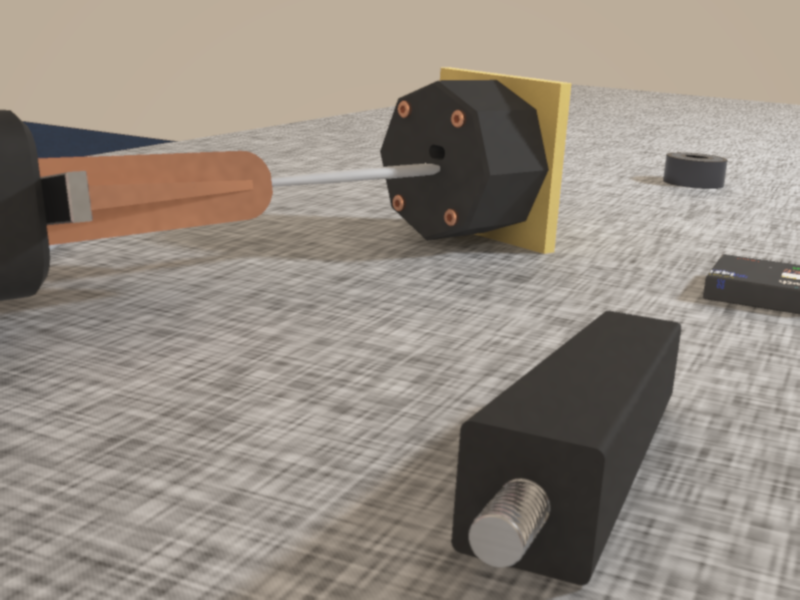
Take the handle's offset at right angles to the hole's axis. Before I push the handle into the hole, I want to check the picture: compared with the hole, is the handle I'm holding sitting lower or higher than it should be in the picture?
lower

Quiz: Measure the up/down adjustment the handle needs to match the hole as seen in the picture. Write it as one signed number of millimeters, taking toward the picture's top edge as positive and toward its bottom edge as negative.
+6.5 mm

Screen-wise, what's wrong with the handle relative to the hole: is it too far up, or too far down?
It's too far down on the screen.

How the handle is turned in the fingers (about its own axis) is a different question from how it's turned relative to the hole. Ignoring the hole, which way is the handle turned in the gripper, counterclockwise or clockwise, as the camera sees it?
It's turned clockwise in the gripper.

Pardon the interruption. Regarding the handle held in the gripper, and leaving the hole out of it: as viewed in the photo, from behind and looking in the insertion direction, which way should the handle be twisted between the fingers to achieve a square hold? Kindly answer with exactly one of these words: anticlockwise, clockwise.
anticlockwise
